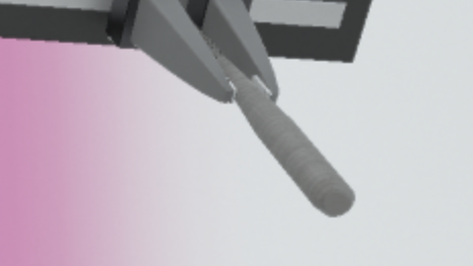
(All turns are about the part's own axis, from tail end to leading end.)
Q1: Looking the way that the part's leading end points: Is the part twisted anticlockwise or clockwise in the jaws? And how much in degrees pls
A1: Anticlockwise, 29 degrees

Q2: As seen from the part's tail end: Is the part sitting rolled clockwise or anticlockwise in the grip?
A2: Anticlockwise
